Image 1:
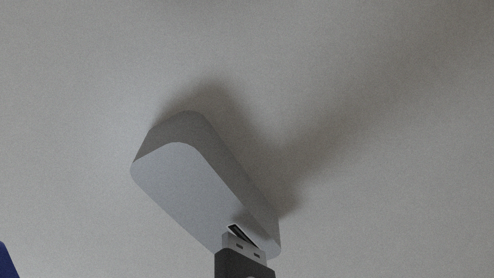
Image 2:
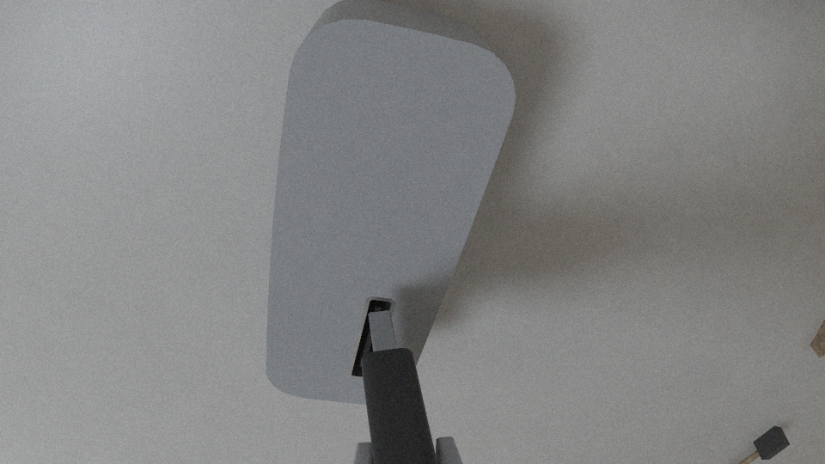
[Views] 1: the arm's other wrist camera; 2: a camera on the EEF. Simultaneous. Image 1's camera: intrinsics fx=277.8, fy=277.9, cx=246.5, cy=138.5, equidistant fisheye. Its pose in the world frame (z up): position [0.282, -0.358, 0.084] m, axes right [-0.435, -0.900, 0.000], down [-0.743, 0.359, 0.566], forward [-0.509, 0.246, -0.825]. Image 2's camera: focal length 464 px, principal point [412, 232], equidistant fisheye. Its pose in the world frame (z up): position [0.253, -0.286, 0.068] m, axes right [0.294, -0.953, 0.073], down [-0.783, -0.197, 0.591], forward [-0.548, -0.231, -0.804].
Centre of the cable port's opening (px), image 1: [244, 238]
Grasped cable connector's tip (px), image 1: [244, 243]
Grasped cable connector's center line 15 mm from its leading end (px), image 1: [246, 269]
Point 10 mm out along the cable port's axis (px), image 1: [244, 255]
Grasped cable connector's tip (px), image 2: [383, 353]
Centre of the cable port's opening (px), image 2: [369, 342]
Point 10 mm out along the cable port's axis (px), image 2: [370, 378]
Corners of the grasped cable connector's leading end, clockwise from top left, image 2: [367, 312], [390, 309], [396, 387], [378, 389]
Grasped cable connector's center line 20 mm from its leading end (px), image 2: [397, 437]
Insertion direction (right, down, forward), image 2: [-0.07, -0.59, 0.80]
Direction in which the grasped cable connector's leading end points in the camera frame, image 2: [-0.17, -0.59, 0.79]
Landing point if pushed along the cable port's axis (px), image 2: [382, 331]
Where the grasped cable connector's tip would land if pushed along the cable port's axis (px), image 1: [244, 233]
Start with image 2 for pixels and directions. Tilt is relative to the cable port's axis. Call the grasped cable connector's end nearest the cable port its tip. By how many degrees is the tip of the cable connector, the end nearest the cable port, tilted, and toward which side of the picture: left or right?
5° to the left
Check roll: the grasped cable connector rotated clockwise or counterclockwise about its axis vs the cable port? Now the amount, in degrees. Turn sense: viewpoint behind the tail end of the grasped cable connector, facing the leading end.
Counterclockwise, 15 deg
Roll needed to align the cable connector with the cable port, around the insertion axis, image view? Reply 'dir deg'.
cw 15
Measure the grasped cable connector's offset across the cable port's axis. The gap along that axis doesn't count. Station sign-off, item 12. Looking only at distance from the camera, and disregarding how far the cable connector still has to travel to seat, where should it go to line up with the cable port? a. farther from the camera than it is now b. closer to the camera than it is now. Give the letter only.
a
